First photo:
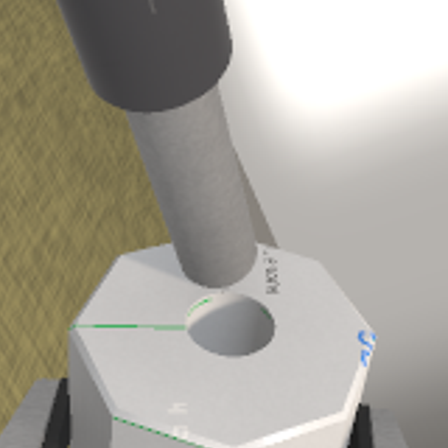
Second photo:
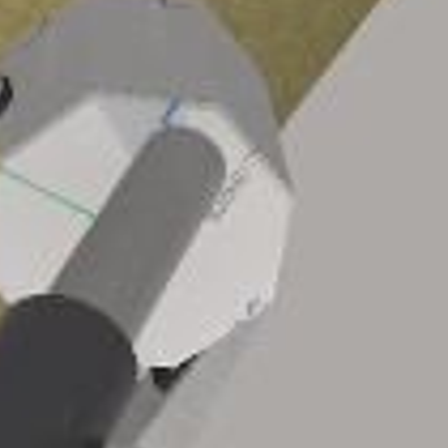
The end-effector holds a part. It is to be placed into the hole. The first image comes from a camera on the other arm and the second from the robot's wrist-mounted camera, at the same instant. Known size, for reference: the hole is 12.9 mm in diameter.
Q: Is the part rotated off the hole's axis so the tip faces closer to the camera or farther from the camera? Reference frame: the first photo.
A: farther
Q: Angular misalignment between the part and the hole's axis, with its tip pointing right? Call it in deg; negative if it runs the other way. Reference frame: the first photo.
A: 12
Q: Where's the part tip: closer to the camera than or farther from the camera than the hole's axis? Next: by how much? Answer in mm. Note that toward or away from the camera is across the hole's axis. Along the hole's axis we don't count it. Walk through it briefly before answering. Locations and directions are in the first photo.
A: The first photo: tip at (218, 254), hole at (230, 323)
The second photo: tip at (183, 165), hole at (143, 234)
Let g be the gap along the axis, d the offset away from the first photo's camera, and s the offset to the right in the first photo
s ≈ -3.0 mm
In the first photo it looks 10.1 mm out along the axis: 0.71 g + 0.71 d + 0.01 s = 10.1
In the second photo it looks -8.7 mm out along the axis: 0.46 g - 0.66 d + 0.6 s = -8.7
Solving: g = 2.2 mm, d = 12.0 mm
=> farther, 12.0 mm
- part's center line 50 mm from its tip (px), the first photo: (147, 18)
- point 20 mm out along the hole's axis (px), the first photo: (244, 216)
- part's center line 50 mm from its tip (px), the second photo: (47, 389)
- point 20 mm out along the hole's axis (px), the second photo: (148, 306)
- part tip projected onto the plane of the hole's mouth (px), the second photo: (182, 158)
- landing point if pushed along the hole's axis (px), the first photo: (217, 265)
